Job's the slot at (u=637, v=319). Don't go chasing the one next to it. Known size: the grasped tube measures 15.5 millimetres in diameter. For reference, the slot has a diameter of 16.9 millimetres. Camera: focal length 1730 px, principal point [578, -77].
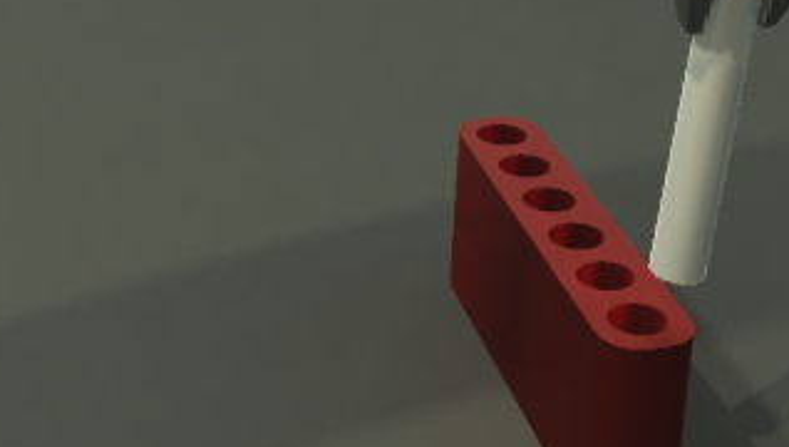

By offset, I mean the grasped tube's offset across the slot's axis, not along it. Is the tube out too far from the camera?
Yes
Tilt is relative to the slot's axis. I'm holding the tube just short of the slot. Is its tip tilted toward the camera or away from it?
Toward the camera.
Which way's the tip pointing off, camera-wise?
Toward the camera.
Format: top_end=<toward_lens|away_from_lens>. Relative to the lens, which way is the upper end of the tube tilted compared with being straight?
top_end=away_from_lens
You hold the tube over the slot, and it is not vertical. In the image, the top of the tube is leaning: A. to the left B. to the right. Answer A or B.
B
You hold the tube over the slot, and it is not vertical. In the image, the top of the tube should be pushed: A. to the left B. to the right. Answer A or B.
A
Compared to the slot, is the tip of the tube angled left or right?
Left.
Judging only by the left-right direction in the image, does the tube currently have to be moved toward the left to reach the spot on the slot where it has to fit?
Yes
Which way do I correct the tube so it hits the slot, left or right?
left
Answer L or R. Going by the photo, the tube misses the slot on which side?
R
